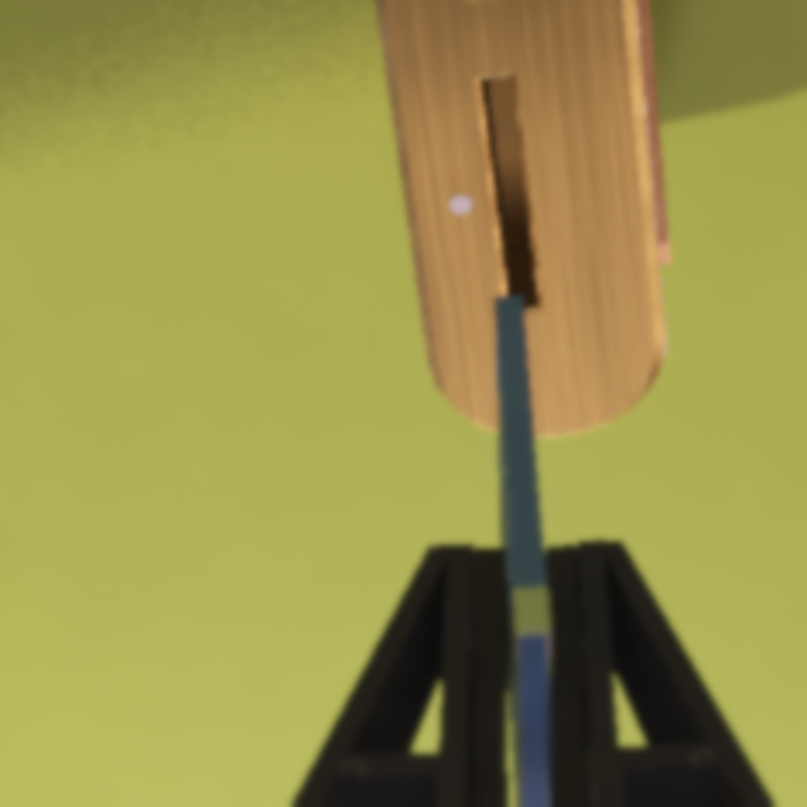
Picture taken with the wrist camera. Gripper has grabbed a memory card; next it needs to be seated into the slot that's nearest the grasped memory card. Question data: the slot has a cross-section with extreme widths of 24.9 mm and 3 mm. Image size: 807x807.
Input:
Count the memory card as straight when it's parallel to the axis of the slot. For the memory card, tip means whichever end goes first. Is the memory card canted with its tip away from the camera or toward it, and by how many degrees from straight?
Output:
Tip toward the camera, 7°
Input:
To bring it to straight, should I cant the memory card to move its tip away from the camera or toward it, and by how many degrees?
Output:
Tip away from the camera, 7°
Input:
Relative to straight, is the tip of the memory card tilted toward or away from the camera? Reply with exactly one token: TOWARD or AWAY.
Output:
TOWARD
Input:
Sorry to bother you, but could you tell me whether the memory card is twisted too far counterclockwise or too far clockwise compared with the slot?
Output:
Clockwise
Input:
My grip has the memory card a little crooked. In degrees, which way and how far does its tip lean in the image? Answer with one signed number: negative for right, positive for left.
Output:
2°
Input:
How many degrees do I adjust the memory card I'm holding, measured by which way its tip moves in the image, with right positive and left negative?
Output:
2°
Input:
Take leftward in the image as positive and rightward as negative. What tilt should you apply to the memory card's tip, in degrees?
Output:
-2°
